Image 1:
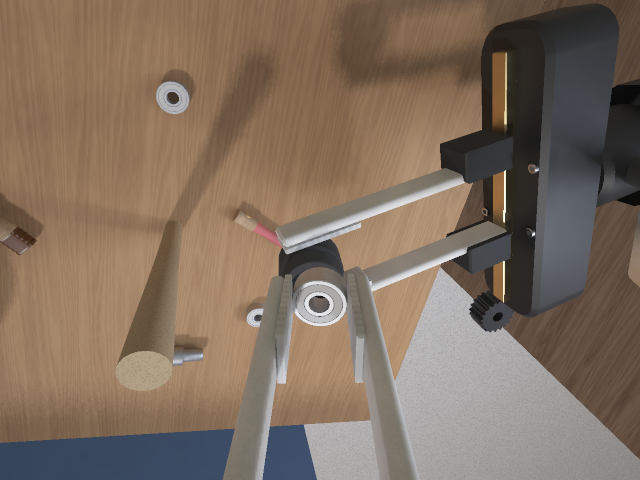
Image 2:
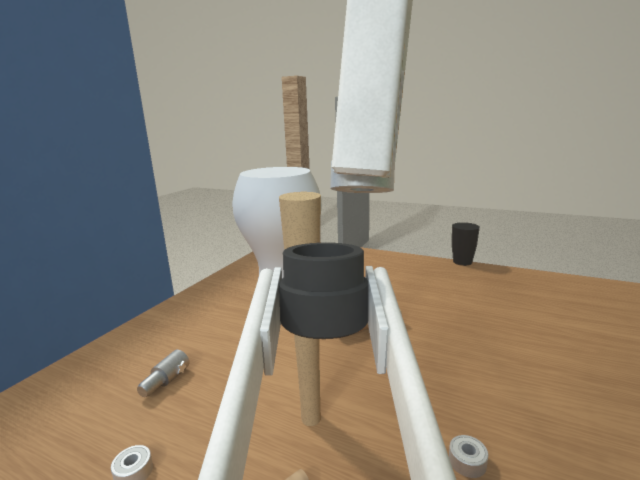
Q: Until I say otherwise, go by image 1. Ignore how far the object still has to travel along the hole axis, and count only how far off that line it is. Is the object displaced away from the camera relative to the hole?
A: No
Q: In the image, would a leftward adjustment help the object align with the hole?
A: Yes
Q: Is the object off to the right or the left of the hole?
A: It's off to the right.
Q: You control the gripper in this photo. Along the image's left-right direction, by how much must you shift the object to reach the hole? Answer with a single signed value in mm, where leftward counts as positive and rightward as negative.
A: +2.6 mm
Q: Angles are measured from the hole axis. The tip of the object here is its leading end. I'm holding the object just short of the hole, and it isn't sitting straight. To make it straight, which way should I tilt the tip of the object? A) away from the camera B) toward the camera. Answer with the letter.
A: B
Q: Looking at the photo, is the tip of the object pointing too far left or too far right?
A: It's pointing too far right.
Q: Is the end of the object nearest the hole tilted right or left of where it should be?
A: right
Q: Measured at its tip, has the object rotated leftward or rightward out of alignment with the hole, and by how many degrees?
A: Rightward, 10°
